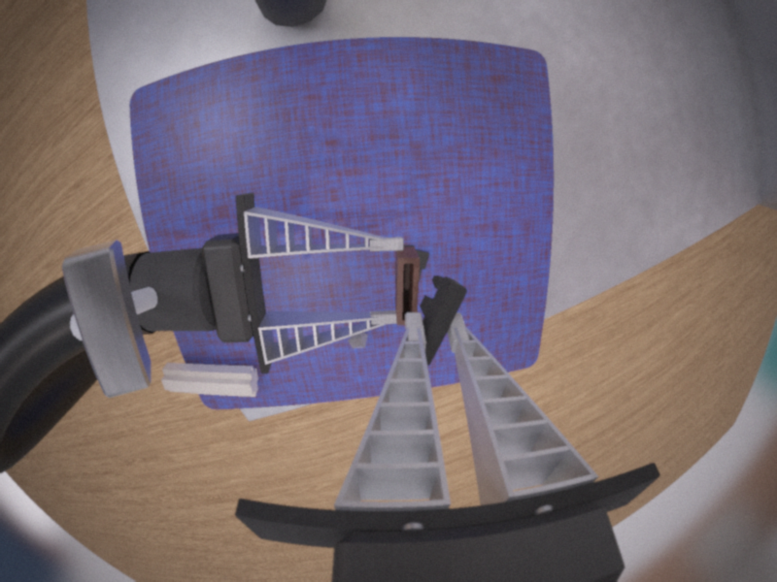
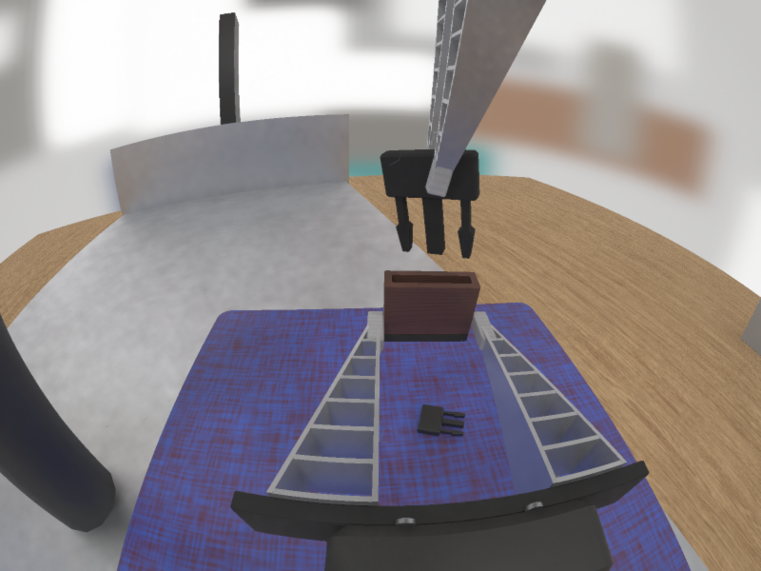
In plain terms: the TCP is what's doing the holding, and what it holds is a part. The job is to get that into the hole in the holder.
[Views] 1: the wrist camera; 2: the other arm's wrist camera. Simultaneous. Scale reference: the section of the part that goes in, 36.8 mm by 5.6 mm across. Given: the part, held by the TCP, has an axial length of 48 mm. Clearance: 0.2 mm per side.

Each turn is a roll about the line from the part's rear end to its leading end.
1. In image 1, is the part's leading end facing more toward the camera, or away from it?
away

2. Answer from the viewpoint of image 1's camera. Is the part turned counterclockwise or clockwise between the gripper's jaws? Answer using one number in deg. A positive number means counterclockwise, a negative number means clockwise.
-24
